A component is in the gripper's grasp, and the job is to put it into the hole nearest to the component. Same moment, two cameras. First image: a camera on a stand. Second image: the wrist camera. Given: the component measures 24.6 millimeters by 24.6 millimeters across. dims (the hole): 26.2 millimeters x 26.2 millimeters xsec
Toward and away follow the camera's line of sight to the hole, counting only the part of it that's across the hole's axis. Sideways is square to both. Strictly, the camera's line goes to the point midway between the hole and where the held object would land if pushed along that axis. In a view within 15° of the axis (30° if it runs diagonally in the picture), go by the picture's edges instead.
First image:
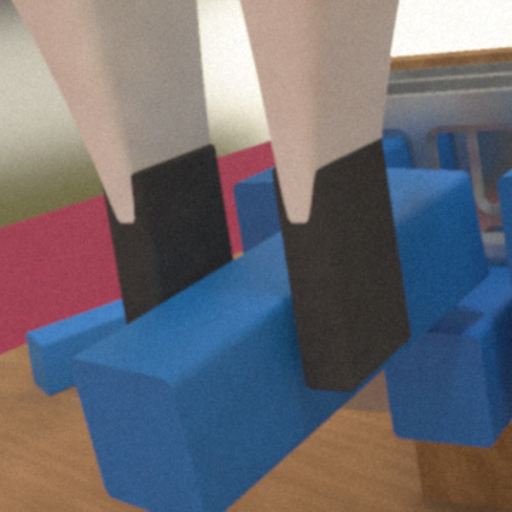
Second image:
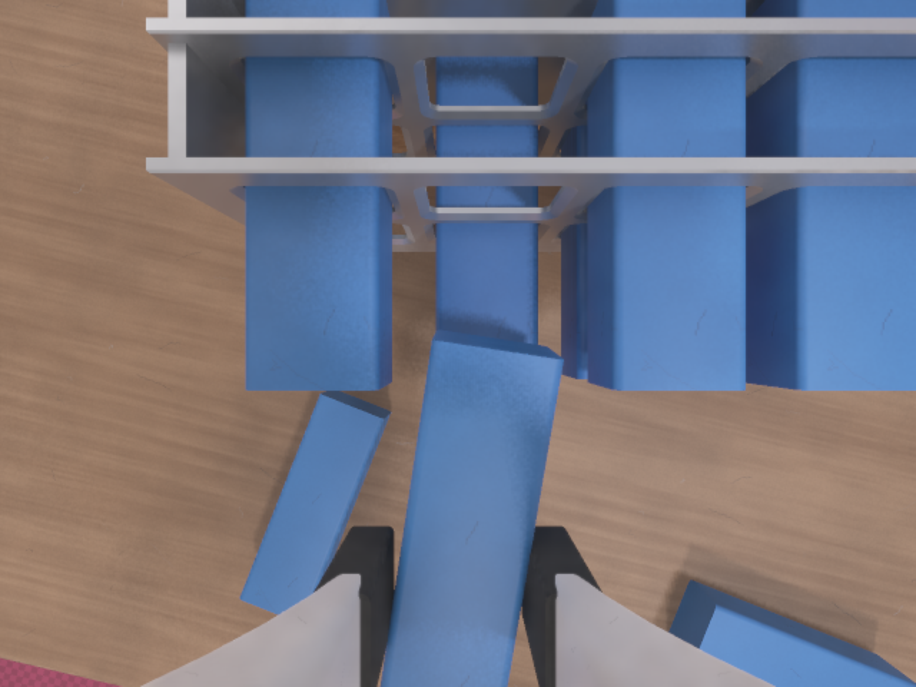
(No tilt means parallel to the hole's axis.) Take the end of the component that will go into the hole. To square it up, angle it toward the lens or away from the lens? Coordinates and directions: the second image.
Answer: Away from the lens
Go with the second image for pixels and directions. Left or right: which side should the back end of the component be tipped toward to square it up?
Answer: Right
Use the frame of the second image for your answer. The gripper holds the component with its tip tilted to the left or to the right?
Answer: The tip is tilted to the right.
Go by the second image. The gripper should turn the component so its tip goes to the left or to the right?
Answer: So the tip goes to the left.
